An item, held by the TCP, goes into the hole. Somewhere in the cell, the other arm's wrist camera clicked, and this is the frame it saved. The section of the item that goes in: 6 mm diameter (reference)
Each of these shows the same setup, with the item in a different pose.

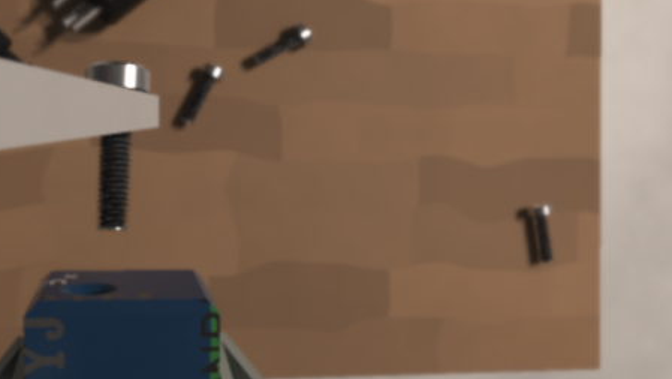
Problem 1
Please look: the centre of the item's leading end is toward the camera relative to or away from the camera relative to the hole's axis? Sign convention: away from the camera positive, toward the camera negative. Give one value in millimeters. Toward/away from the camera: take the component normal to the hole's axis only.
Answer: -1.5
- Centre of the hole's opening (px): (89,288)
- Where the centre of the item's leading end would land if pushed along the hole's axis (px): (112,290)

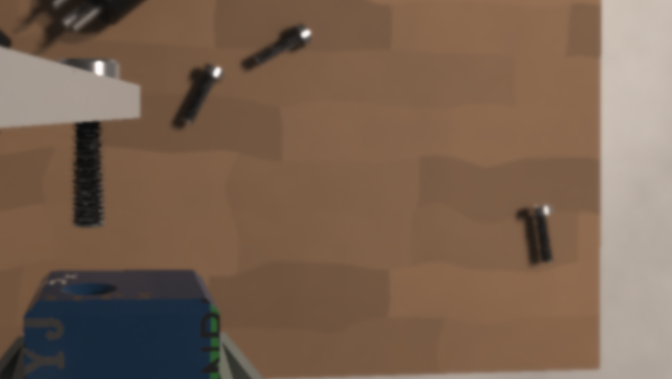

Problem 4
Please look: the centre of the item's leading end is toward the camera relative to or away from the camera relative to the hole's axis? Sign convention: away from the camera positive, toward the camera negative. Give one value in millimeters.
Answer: 0.0
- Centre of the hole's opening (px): (89,288)
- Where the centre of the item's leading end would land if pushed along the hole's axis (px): (89,288)

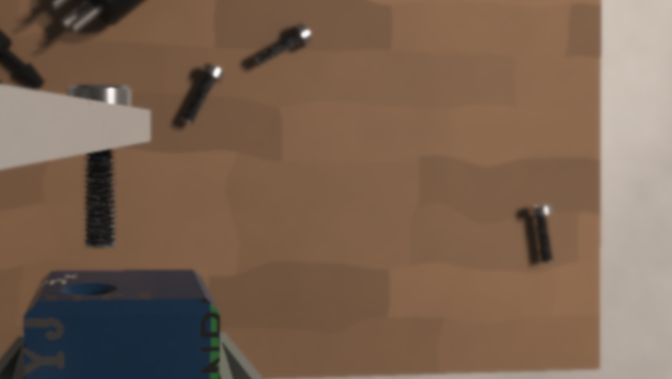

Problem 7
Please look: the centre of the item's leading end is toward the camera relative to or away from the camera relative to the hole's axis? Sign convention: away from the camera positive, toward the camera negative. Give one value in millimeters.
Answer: 3.2
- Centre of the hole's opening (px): (89,288)
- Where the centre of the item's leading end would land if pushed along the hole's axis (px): (100,284)

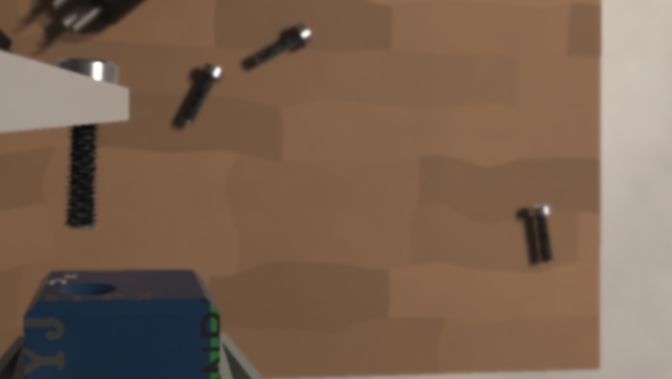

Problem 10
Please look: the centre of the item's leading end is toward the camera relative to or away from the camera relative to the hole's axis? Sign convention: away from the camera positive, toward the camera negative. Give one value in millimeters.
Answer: -0.6
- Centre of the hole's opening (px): (89,288)
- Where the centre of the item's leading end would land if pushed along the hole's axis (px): (81,289)

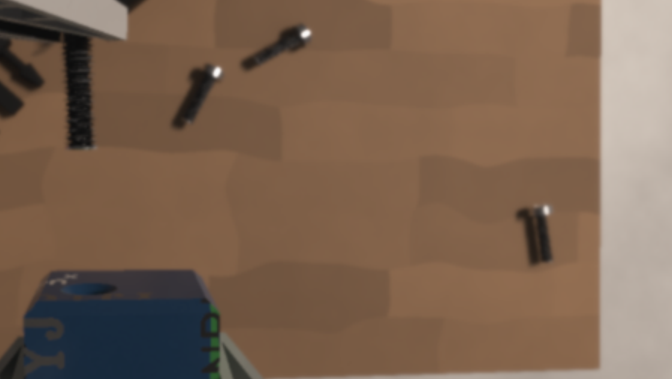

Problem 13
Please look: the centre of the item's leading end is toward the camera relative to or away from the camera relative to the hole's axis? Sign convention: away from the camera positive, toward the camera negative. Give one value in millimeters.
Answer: 3.2
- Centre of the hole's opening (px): (89,288)
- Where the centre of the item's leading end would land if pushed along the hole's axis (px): (82,285)

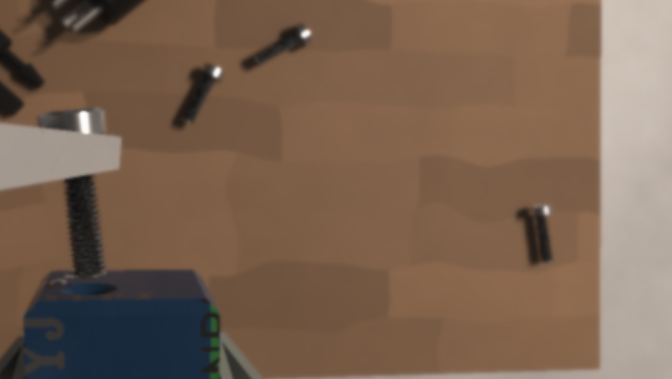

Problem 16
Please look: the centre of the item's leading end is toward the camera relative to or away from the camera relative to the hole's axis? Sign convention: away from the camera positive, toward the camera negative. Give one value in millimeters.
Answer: -2.7
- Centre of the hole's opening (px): (89,288)
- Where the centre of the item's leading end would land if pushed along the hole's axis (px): (90,292)

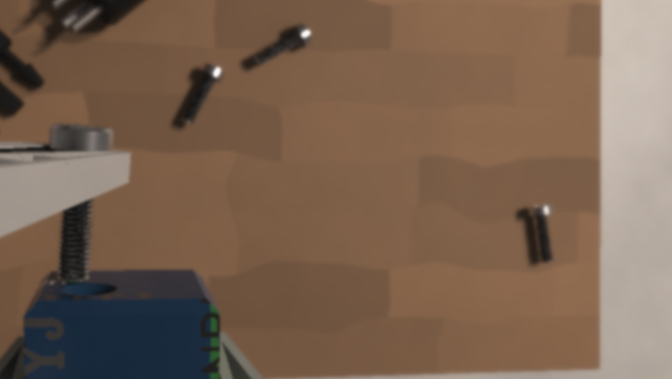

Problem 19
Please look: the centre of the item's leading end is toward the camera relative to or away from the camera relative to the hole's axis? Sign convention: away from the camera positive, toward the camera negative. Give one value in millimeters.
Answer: 7.6
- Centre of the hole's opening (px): (89,288)
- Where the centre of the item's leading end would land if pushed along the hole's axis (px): (73,280)

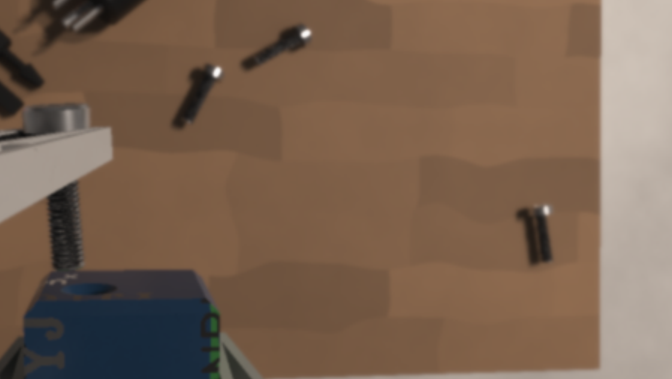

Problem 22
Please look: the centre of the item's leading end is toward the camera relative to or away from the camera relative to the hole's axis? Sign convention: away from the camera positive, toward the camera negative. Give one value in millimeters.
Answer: 0.8
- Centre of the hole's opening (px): (89,288)
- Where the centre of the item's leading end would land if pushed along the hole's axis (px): (68,288)
